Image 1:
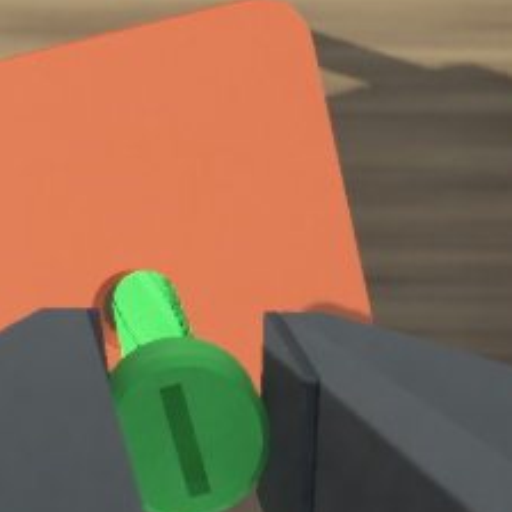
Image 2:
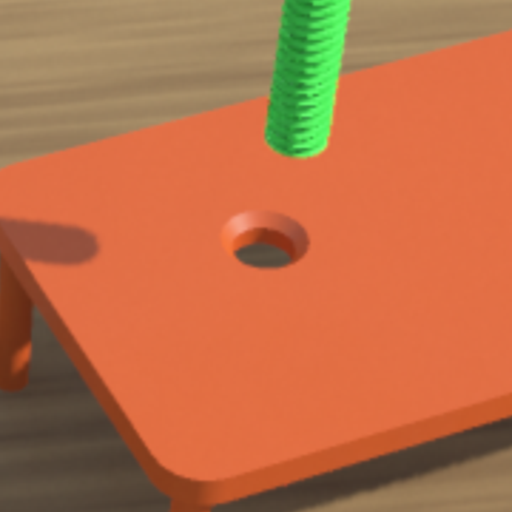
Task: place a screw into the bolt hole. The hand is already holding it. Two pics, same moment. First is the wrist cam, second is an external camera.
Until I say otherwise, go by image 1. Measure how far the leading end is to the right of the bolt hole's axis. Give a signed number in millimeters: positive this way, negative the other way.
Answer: 0.1

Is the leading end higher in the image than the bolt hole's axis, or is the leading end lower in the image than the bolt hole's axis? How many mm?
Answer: 6.0 mm higher
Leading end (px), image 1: (145, 301)
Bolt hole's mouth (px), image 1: (134, 311)
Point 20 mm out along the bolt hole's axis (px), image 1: (143, 347)
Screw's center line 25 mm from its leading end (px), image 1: (159, 351)
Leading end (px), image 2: (295, 139)
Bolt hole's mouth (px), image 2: (265, 239)
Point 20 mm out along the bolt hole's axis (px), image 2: (283, 117)
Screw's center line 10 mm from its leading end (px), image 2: (305, 73)
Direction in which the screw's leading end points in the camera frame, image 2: [0.02, 0.65, 0.76]
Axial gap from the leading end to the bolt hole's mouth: 21.4 mm
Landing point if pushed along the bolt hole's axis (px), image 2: (275, 270)
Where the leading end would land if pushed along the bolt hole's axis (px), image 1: (135, 267)

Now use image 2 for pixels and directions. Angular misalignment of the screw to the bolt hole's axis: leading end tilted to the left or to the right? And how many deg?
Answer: 0 deg

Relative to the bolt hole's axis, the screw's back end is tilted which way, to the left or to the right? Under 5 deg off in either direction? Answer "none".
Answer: none
